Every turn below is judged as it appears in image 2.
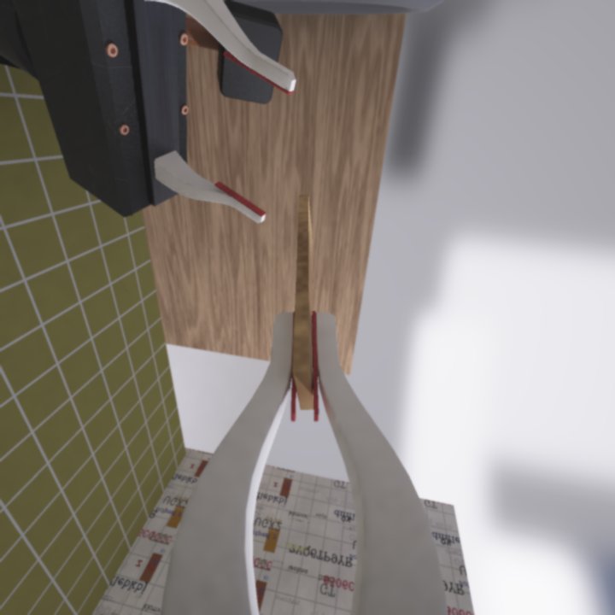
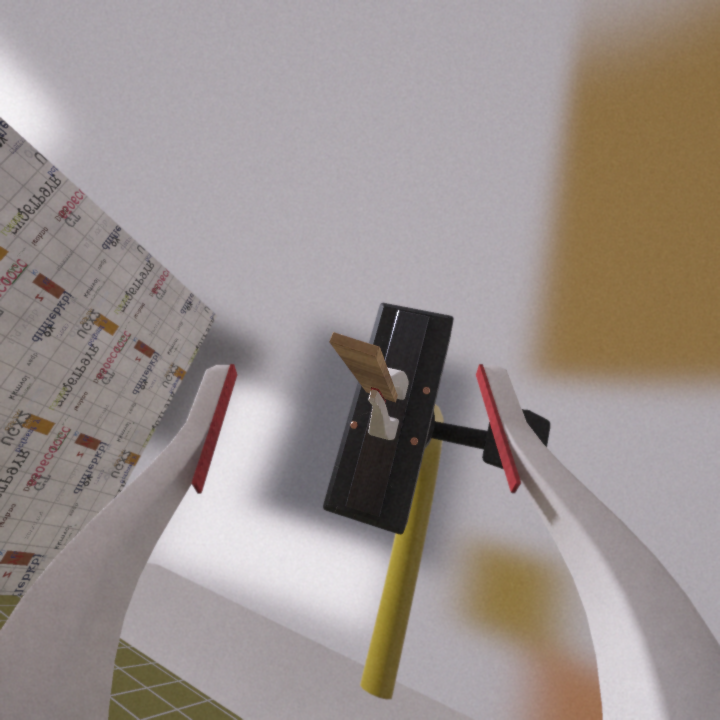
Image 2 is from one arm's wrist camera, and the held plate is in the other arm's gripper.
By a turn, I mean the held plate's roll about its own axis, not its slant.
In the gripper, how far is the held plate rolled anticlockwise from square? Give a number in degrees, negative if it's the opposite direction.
-6
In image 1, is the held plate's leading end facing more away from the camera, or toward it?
Away
